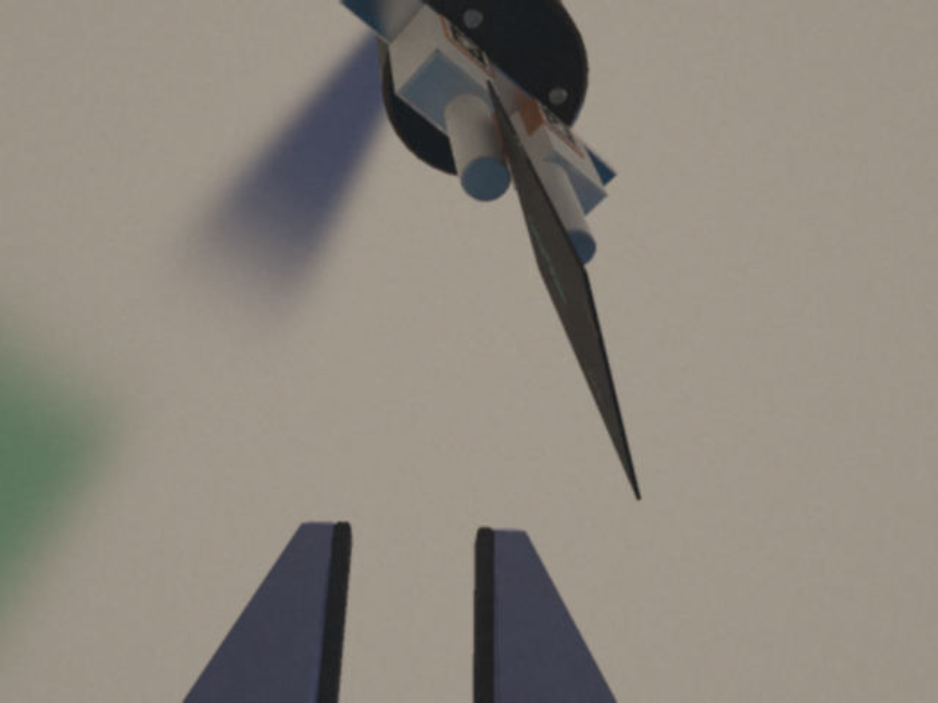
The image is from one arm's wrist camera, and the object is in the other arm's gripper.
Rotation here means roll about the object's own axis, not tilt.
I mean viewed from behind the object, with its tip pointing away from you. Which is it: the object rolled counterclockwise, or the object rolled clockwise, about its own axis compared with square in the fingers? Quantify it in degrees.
32 deg counterclockwise
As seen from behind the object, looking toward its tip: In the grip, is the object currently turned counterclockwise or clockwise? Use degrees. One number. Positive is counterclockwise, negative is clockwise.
32
